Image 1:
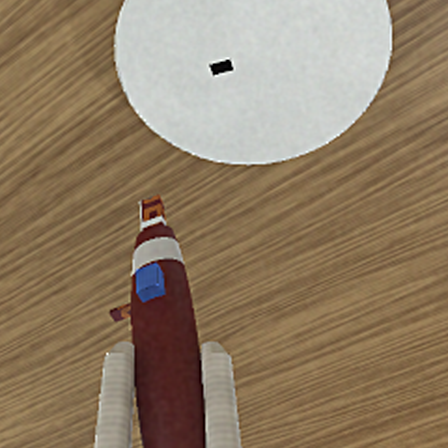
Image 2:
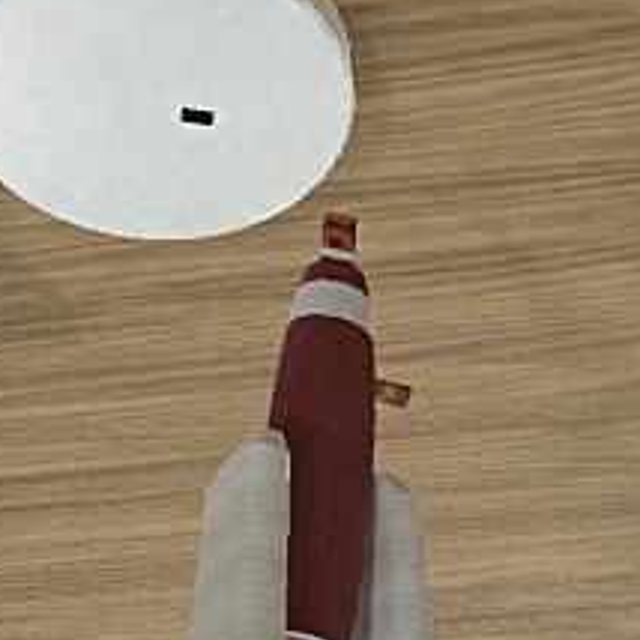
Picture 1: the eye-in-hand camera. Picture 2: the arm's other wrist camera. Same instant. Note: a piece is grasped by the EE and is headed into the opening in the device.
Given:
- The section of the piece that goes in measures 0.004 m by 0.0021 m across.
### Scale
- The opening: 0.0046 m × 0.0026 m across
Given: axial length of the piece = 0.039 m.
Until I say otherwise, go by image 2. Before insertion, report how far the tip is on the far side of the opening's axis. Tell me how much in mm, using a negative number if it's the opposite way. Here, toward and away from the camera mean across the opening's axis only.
-7.5
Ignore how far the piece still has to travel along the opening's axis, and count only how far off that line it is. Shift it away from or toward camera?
Away
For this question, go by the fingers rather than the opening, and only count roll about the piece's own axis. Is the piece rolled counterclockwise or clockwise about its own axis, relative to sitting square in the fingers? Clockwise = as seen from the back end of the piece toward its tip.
counterclockwise
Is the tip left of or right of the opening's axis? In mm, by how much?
19.5 mm right
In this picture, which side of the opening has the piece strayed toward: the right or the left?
It has strayed toward the right.
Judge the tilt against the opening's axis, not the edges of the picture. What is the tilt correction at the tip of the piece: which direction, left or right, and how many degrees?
Left, 7.9°
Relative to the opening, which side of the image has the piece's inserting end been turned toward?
Right
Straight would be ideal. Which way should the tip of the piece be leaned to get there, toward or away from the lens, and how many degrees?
Toward the lens, 5.6°
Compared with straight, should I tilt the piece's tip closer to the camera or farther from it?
Closer to the camera.
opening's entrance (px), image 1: (221, 67)
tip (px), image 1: (151, 201)
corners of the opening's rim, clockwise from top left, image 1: (209, 65), (229, 59), (233, 69), (213, 75)
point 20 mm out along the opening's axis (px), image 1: (226, 121)
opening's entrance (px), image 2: (197, 116)
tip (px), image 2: (341, 221)
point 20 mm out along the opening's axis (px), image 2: (179, 231)
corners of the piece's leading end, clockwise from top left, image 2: (326, 211), (359, 219), (355, 232), (322, 224)
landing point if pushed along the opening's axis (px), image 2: (331, 83)
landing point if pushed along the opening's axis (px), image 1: (160, 124)
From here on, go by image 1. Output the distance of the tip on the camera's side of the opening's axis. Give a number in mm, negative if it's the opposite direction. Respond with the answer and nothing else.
-16.0
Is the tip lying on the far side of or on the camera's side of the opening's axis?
far side
